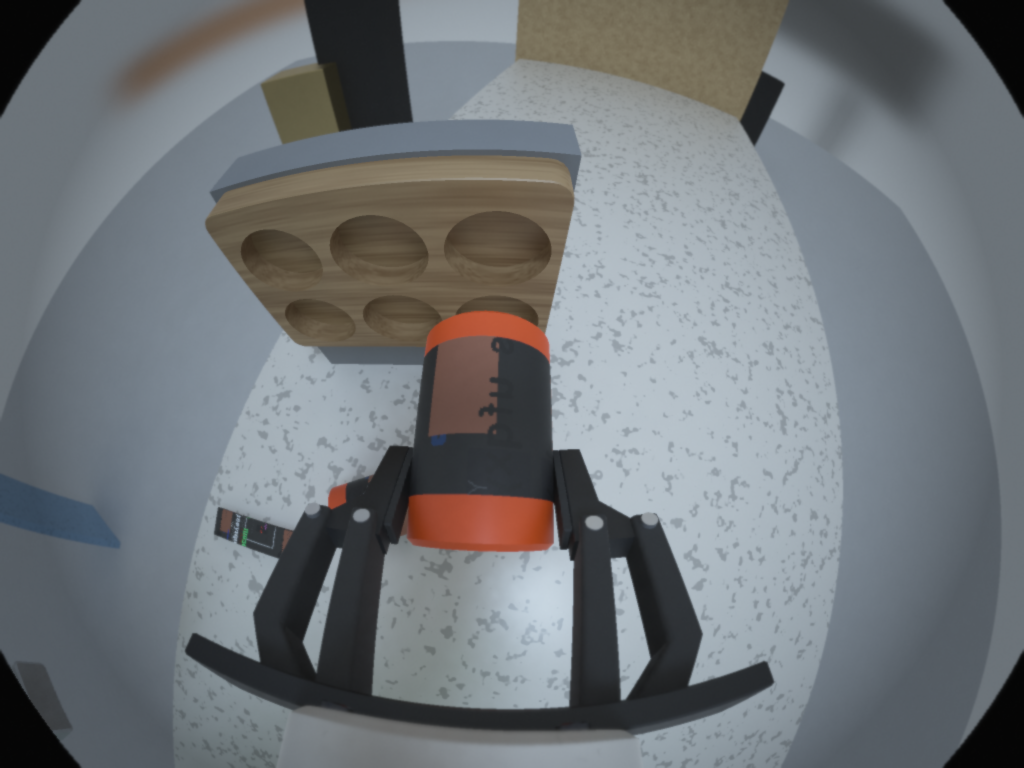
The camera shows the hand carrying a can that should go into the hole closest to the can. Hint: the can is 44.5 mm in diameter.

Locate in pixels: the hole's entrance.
(497, 252)

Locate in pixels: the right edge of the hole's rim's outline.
(550, 256)

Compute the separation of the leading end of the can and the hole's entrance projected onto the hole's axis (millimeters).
46 mm

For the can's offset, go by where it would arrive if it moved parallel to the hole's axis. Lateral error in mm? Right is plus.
-2 mm

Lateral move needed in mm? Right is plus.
2 mm

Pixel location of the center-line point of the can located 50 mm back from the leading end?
(481, 482)

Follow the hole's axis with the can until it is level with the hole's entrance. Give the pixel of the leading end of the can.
(492, 254)

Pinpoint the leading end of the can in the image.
(488, 343)

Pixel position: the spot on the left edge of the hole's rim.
(444, 251)

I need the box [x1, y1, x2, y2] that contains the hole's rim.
[443, 211, 551, 286]

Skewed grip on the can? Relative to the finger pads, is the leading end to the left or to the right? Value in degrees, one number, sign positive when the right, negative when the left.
0
